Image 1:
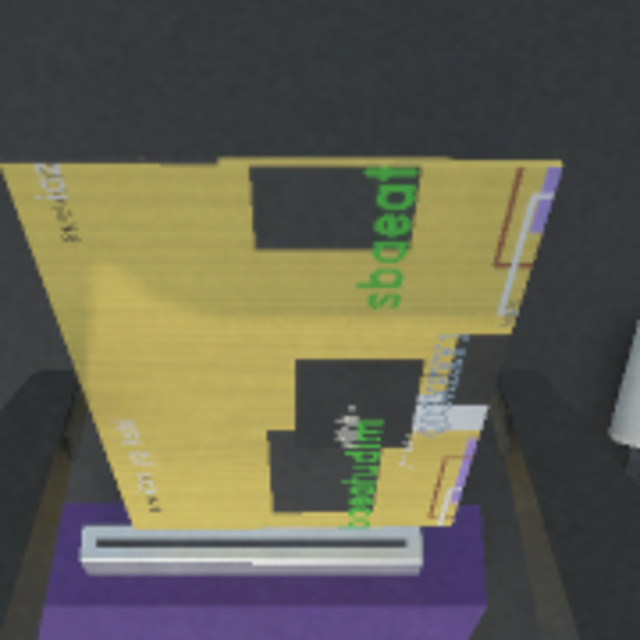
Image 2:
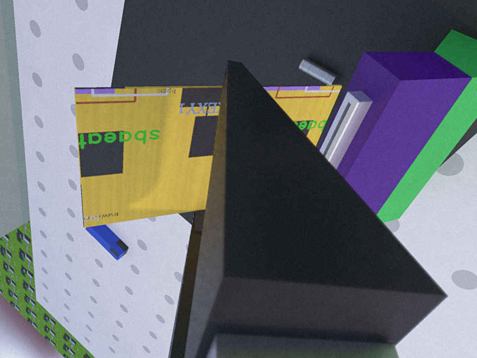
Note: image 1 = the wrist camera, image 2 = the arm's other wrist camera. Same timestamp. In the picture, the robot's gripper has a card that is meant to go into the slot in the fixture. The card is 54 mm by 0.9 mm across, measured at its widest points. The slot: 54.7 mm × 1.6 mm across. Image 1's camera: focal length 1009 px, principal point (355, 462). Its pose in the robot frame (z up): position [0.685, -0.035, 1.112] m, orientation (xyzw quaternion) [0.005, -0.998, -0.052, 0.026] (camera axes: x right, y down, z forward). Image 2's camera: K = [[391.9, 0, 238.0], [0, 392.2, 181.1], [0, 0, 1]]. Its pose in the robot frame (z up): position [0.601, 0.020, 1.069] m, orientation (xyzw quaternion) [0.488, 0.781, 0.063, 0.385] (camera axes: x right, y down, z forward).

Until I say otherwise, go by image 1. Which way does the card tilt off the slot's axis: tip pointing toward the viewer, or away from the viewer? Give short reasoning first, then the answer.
If it were straight, the card would be seen about 21° from end-on
It's seen about 24° from end-on
Its back end leans 24 - 21 = 3° away from the viewer, so its tip points toward the viewer
Answer: toward
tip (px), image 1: (294, 526)
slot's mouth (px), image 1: (253, 542)
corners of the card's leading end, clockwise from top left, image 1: (143, 526), (442, 521), (442, 526), (143, 531)
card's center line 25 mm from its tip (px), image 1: (292, 457)
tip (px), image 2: (315, 146)
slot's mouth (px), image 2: (321, 159)
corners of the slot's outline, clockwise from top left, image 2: (347, 103), (350, 105), (301, 204), (299, 202)
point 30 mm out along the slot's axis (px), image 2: (259, 169)
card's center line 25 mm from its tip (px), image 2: (258, 151)
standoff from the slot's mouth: 6.4 mm
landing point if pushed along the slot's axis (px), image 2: (327, 144)
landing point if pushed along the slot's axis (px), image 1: (294, 539)
